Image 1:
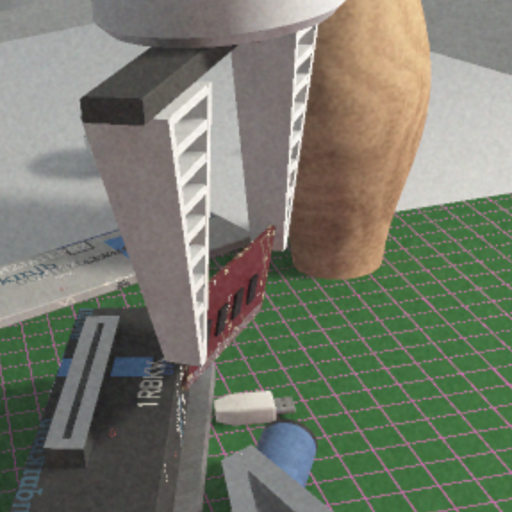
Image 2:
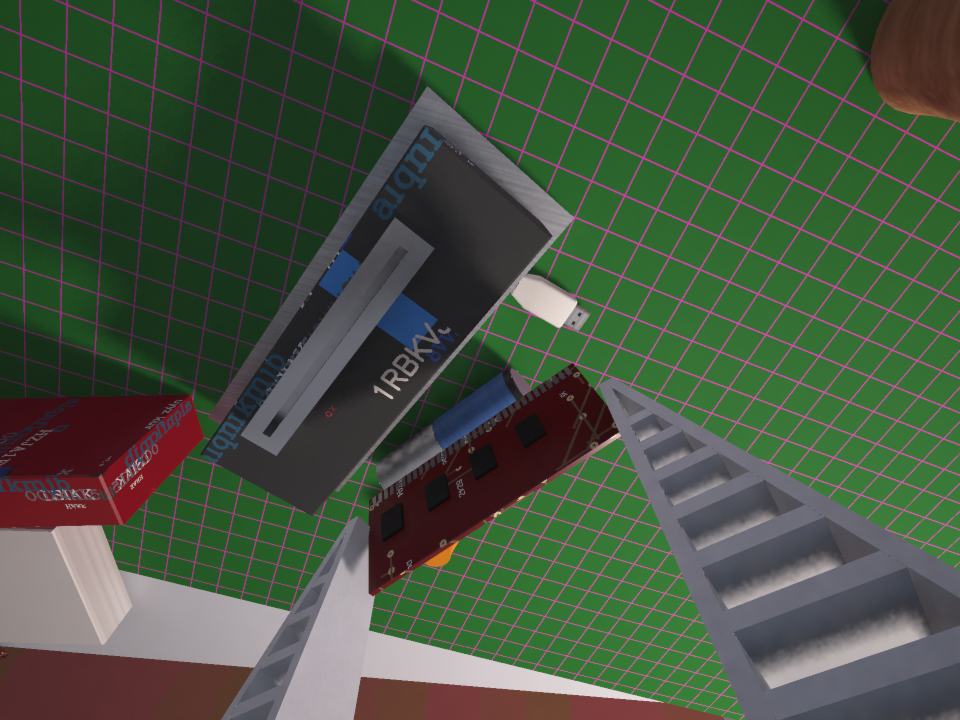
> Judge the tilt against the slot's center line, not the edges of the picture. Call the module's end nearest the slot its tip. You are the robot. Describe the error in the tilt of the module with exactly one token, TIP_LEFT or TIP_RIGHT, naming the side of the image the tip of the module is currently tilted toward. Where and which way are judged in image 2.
TIP_LEFT

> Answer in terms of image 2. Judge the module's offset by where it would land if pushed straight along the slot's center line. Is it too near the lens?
No

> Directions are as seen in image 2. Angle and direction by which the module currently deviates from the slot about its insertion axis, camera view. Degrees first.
17° clockwise

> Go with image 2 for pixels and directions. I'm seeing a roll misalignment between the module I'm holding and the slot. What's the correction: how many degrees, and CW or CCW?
17° CCW

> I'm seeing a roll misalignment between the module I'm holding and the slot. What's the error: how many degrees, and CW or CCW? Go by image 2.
17° CW

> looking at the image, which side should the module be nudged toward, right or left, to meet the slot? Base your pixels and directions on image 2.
left

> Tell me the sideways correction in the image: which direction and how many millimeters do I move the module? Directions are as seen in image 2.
Left, 42.5 mm
